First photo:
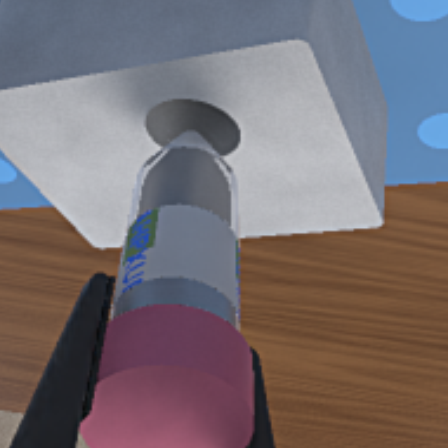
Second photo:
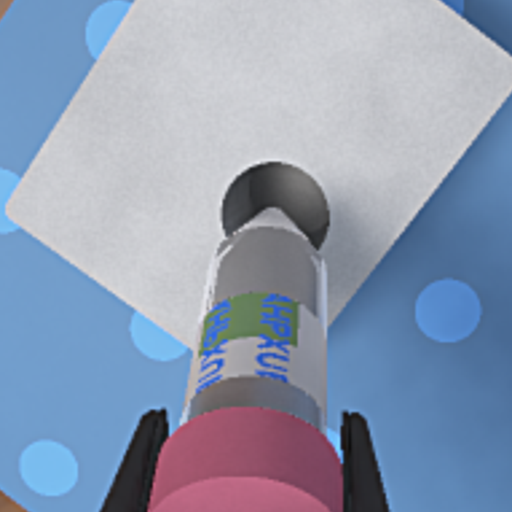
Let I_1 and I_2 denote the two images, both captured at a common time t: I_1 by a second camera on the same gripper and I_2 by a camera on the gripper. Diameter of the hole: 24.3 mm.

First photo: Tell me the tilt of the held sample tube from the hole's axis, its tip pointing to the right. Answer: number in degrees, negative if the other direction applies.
-4
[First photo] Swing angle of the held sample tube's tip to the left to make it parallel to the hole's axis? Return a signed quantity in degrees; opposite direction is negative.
-4
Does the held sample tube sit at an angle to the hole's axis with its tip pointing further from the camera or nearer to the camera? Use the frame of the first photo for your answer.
Further
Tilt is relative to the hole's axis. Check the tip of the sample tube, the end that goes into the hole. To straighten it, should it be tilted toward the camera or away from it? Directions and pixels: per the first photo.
Toward the camera
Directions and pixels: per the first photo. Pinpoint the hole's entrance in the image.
x=192, y=131
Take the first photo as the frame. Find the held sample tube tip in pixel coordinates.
x=191, y=140
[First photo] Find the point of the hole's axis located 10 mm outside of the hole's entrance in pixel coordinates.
x=185, y=163
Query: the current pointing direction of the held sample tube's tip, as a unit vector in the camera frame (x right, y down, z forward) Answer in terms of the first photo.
[0.00, -0.58, 0.81]
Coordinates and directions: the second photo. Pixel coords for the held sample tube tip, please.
x=272, y=219
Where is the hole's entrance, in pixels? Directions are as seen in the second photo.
x=275, y=216
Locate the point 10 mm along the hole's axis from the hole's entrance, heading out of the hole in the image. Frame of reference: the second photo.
x=268, y=225
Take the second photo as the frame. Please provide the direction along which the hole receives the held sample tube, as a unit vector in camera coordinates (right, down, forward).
[0.08, -0.25, 0.97]
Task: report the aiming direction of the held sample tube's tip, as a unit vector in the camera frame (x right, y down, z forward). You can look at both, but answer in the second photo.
[0.00, -0.58, 0.81]
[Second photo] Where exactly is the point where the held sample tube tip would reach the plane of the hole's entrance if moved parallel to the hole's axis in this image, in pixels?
x=274, y=216
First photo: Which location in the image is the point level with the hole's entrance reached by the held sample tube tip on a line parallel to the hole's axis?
x=193, y=131
